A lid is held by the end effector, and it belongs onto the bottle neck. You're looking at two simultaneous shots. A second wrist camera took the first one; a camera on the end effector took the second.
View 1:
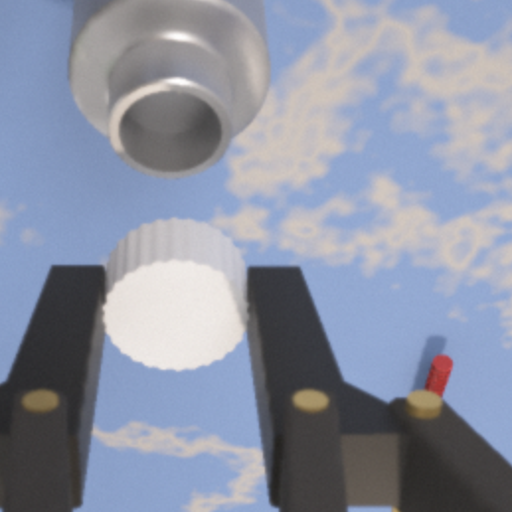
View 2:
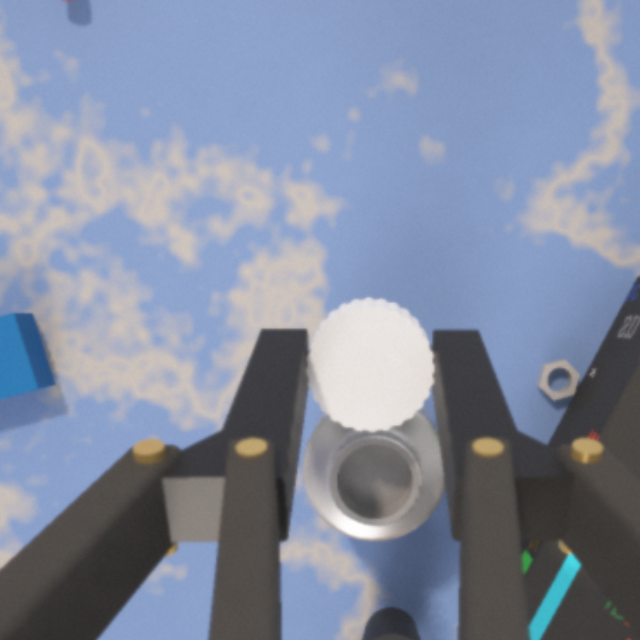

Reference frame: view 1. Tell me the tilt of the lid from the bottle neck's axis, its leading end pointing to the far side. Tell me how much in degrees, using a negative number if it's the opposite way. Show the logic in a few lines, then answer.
Leading end at (176, 275)
10 mm back along its center line: (176, 311)
If it were straight, that would be at (176, 317)
The difference has a component of 5.6 px to the near side
At about 3.67 px/mm, that's 5.6 / 3.67 = 1.5 mm
Its tail end leans asin(1.5 / 10) = 9° that way, so its leading end points to the far side
Answer: 9

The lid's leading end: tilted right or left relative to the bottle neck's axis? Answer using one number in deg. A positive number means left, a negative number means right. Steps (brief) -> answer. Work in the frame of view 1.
Leading end at (176, 275)
10 mm back along its center line: (176, 311)
If it were straight, that would be at (176, 317)
The difference has a component of 0.5 px left
At about 5.72 px/mm, that's 0.5 / 5.72 = 0.1 mm
Its tail end leans asin(0.1 / 10) = 1° that way, so its leading end points right
Answer: -1

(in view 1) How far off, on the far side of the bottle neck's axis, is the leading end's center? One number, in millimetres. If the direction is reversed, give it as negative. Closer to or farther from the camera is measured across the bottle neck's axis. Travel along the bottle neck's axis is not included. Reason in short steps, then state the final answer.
Leading end at (176, 275), bottle neck at (170, 133)
Gap along the axis ≈ 6.0 mm
Pushed straight on, it lands at (175, 251)
Its miss has a component of 117.6 px to the far side
Scale that way ≈ 4.25 px/mm
Offset = 117.6 / 4.25 = 27.7 mm
Answer: 27.7
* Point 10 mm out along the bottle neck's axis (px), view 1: (170, 175)
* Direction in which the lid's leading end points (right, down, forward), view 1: [-0.03, -0.70, 0.71]
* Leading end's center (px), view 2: (370, 358)
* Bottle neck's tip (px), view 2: (374, 481)
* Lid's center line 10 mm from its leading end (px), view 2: (370, 368)
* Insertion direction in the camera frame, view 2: [-0.03, -0.12, 0.99]
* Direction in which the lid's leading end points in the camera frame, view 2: [-0.04, -0.27, 0.96]
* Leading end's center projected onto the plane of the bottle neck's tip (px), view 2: (370, 356)

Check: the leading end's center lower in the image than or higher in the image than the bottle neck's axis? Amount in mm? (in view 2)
Higher, 27.7 mm

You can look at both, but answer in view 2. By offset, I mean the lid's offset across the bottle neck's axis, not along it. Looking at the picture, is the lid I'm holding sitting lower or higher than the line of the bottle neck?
higher
